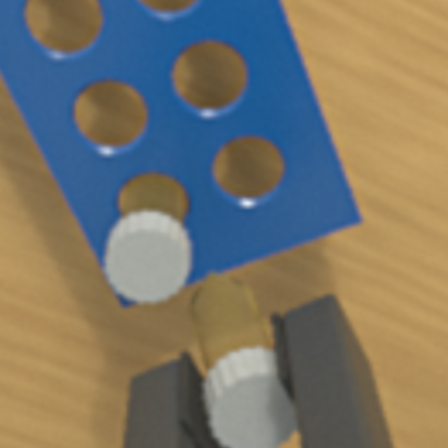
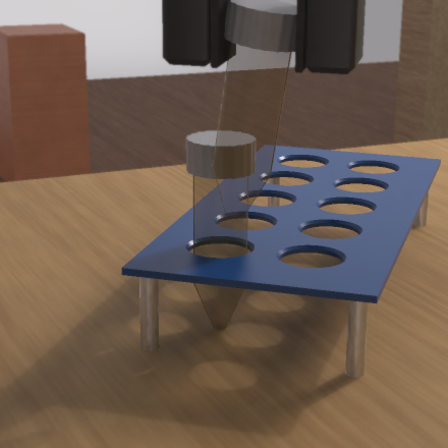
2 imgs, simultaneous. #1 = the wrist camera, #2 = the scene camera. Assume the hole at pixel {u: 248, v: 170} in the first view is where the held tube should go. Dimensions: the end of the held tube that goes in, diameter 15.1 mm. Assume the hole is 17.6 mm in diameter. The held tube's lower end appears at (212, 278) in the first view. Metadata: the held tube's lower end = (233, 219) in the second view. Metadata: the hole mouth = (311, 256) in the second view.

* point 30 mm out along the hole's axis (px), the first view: (255, 225)
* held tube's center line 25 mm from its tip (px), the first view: (230, 332)
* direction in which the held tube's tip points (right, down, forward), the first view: [-0.19, -0.39, 0.90]
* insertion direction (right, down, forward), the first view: [-0.04, -0.42, 0.91]
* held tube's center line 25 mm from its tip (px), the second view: (248, 126)
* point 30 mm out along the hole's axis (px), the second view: (315, 149)
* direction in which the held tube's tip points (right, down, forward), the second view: [-0.16, 0.91, 0.39]
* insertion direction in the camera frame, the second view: [-0.03, 0.94, 0.34]
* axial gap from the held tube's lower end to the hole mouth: 14.1 mm
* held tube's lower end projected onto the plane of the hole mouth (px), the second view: (233, 270)
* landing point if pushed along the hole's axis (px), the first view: (212, 251)
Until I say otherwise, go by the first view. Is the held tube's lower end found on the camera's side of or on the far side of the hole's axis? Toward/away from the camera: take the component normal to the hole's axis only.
far side
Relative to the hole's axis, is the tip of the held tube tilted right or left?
left
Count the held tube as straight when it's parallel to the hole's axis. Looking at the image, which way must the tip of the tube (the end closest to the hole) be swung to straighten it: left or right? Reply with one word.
right
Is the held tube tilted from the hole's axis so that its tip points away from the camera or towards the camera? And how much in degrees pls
1.2 degrees away
